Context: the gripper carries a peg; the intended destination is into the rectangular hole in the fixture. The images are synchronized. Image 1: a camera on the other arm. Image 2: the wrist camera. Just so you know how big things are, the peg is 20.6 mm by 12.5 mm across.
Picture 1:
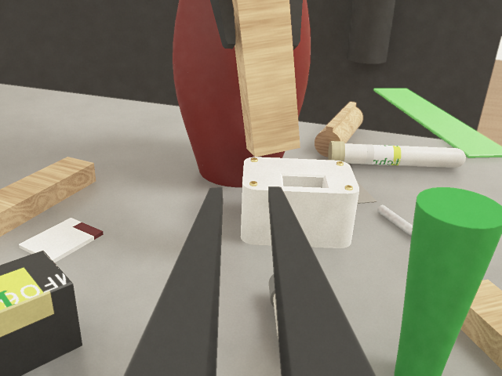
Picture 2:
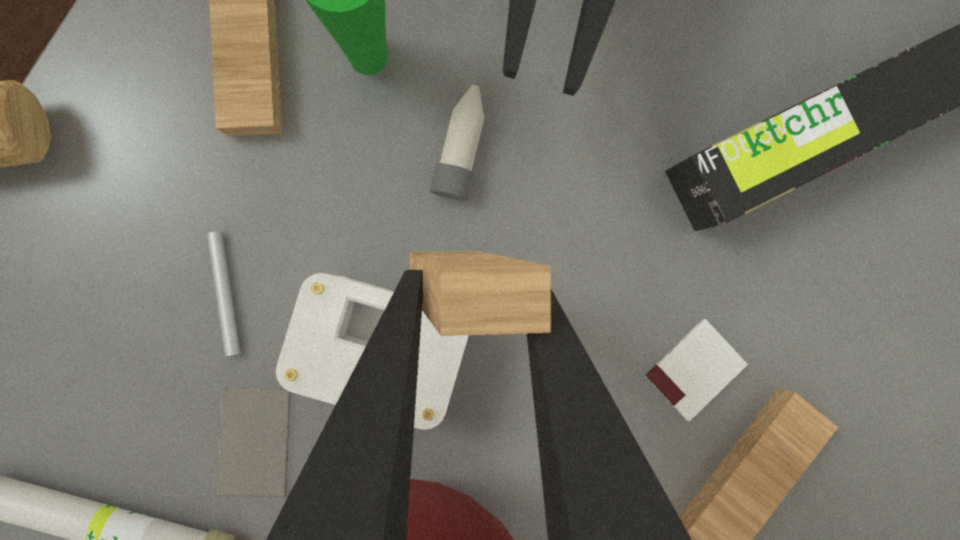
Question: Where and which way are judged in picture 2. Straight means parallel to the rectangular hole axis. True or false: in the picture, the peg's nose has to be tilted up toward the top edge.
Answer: False

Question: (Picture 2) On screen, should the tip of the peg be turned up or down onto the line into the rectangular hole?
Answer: down

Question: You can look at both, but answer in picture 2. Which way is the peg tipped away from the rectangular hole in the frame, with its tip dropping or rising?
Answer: rising

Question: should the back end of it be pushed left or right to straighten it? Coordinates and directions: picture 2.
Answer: left

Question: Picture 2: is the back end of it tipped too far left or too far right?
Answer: right

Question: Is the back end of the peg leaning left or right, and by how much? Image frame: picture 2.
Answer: Right, 7°

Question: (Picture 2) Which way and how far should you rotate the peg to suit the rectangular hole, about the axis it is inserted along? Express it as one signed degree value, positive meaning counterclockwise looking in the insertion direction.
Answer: -17°

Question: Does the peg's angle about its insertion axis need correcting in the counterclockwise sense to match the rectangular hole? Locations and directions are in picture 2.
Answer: No.

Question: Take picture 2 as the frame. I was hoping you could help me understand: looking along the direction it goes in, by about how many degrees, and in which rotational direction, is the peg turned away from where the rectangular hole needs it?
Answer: 17° counterclockwise

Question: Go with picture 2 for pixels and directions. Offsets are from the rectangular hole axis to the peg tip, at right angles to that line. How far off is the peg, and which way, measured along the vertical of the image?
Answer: 17.6 mm toward the top

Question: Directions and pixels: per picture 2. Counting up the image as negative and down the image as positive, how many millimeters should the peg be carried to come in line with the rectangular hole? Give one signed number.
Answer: +17.6 mm

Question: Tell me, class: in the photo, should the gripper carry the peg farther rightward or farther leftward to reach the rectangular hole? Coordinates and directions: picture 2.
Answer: It should carry it farther leftward.
